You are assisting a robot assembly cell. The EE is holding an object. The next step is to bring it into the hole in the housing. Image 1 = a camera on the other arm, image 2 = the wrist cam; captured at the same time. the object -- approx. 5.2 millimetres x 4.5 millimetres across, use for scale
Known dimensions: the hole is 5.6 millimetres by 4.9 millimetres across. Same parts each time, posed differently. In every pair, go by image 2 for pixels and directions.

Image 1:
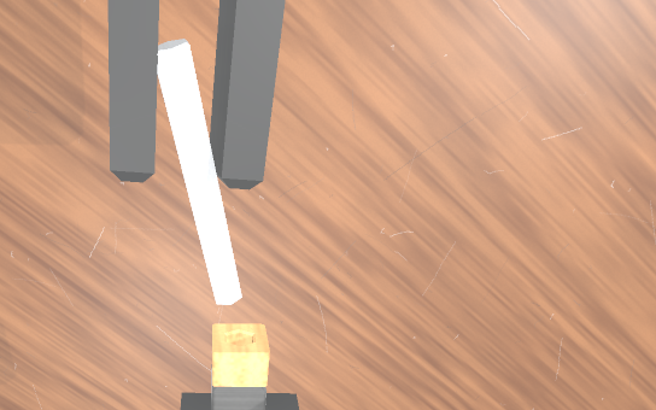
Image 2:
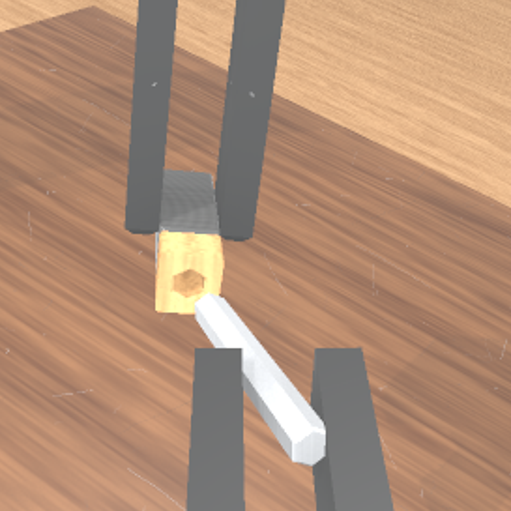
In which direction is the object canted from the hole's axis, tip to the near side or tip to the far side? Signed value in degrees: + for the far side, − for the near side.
10
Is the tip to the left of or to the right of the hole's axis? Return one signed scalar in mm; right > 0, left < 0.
2.8
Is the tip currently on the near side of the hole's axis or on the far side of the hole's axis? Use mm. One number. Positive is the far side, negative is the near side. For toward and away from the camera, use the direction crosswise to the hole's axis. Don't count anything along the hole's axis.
-1.8

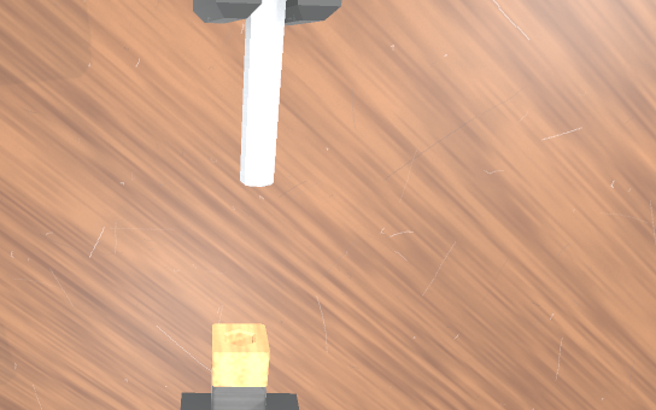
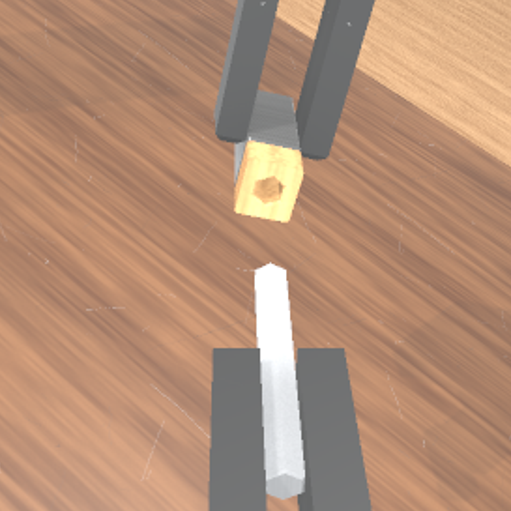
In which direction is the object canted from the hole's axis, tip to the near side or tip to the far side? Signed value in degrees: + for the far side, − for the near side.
0
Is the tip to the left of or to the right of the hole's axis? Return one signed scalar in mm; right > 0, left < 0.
-0.7
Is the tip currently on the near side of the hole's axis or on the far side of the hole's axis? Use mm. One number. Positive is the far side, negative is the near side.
-2.2

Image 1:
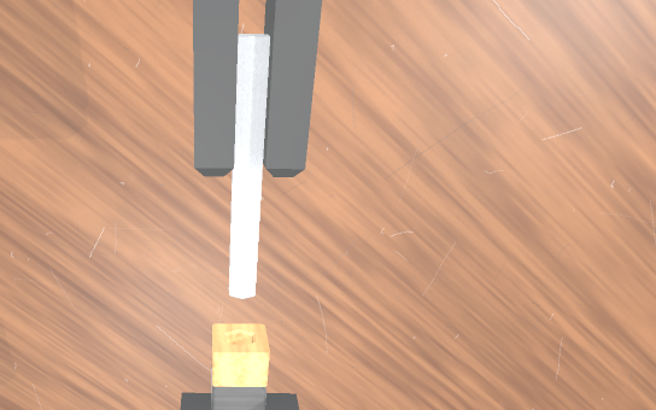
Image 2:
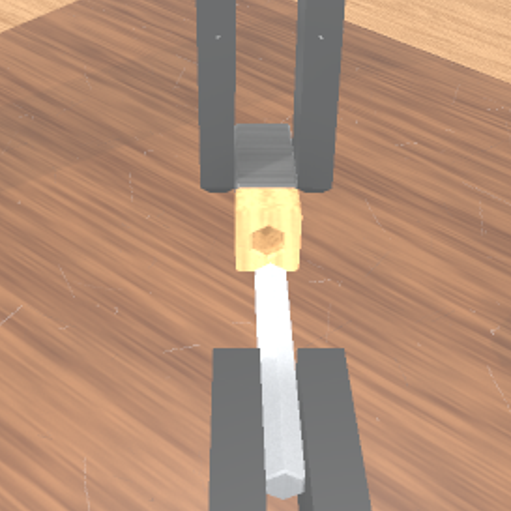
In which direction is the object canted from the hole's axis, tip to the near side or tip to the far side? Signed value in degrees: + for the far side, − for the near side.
0
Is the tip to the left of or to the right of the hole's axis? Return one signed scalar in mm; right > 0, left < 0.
0.0
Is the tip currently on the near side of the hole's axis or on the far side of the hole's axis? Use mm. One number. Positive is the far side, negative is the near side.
0.0

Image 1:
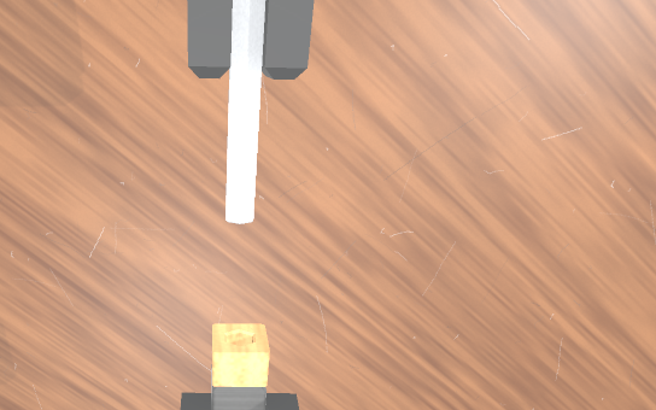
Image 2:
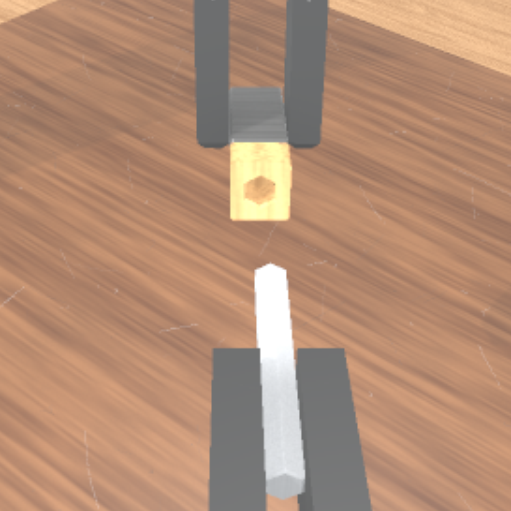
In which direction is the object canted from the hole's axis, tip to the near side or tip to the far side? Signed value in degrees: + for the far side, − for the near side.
0
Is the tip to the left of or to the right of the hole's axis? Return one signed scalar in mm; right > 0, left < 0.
0.7
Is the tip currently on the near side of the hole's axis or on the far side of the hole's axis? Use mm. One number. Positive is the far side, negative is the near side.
1.7

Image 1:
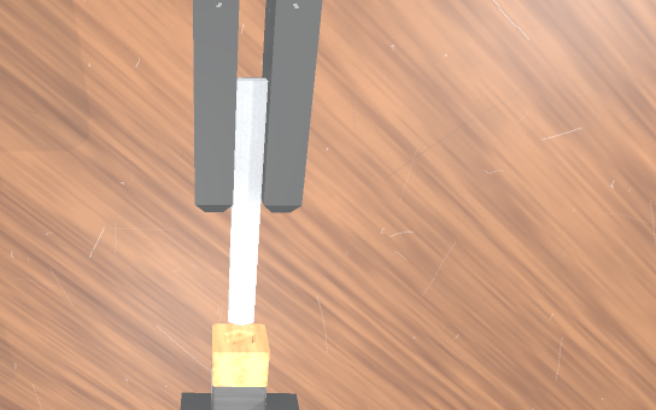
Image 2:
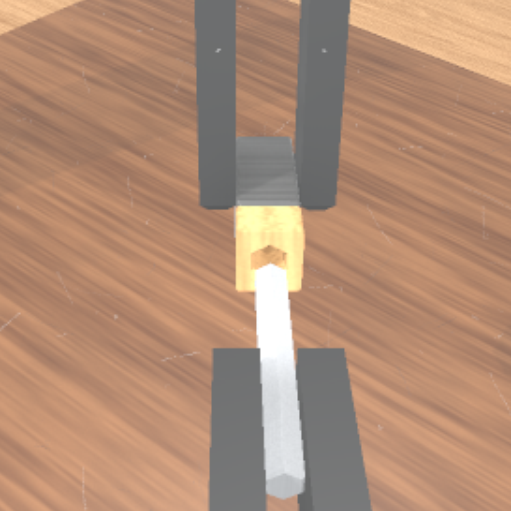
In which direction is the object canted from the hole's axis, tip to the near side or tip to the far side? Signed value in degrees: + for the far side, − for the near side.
0
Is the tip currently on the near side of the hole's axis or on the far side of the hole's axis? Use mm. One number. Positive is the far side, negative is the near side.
-0.1
